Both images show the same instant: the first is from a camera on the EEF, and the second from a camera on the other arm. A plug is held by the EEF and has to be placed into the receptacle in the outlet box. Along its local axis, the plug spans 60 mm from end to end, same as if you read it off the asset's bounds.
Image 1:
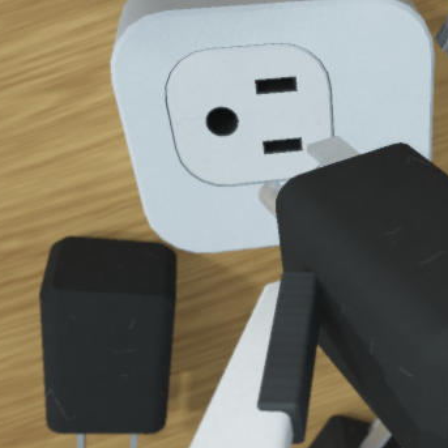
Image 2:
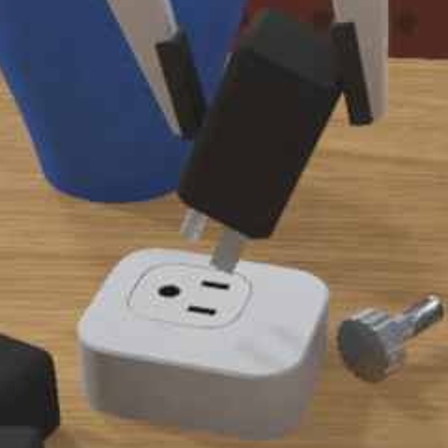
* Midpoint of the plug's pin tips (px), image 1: (298, 181)
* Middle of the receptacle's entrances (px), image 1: (253, 118)
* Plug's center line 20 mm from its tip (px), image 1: (355, 237)
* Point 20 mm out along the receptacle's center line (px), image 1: (259, 170)
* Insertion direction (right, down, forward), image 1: [-0.20, -0.62, 0.76]
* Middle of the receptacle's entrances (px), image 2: (190, 294)
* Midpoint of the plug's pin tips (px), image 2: (209, 246)
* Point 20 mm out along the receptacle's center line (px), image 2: (188, 228)
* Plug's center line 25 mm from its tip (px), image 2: (244, 170)
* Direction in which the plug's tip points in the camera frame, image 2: [-0.39, 0.62, 0.69]
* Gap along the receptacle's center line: 18.3 mm
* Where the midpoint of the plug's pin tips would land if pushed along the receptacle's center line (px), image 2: (209, 306)
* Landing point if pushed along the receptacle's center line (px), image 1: (289, 135)

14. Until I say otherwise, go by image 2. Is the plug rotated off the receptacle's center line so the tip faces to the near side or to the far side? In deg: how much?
8.1 deg to the far side

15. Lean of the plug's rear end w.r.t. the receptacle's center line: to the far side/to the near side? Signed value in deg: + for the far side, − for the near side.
-8.1

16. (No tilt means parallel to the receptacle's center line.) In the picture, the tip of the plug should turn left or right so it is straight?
right

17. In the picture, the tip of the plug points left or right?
left

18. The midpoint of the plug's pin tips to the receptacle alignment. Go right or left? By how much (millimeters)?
5.1 mm left

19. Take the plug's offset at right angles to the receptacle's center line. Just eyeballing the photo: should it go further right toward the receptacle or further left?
It should go further left.

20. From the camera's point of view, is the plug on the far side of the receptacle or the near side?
The near side

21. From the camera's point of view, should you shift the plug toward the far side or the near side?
The far side

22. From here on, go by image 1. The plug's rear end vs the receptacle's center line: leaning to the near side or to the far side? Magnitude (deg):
2.5 deg to the far side

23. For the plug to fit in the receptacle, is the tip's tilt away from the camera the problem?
No

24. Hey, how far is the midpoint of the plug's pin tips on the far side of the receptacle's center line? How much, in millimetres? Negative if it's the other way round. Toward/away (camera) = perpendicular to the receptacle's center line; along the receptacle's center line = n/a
4.5

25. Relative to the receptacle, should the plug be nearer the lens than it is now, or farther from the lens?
Nearer
